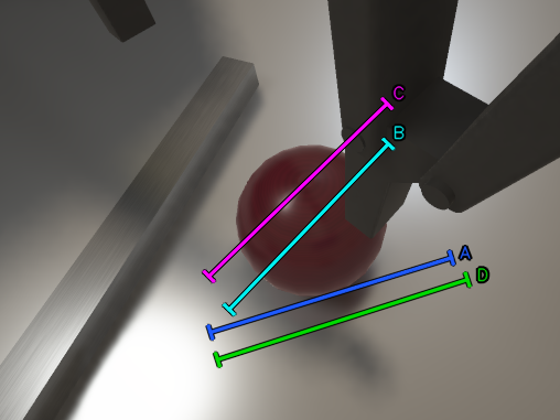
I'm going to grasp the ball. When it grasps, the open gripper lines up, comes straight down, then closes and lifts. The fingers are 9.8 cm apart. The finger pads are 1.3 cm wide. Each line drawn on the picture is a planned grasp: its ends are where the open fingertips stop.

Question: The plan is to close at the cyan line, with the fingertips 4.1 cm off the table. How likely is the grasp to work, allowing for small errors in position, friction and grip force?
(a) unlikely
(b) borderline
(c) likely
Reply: c
